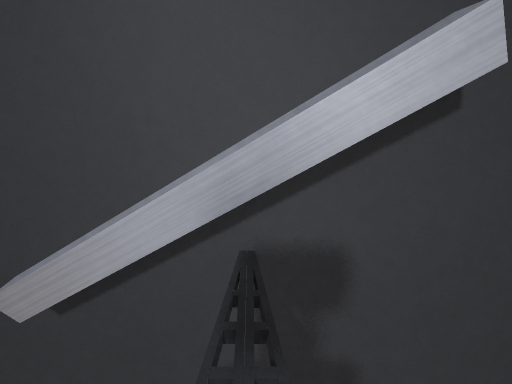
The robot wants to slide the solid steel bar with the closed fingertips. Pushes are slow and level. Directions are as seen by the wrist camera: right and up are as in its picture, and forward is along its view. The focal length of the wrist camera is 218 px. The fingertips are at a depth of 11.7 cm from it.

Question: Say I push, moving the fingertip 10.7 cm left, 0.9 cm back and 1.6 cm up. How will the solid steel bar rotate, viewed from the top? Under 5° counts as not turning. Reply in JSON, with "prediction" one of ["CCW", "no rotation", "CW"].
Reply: {"prediction": "CW"}

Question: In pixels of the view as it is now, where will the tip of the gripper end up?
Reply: (29, 227)

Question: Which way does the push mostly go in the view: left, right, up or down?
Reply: left

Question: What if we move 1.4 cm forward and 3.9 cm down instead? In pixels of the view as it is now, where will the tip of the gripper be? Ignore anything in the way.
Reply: (248, 313)

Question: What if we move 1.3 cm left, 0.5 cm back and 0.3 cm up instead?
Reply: (221, 252)
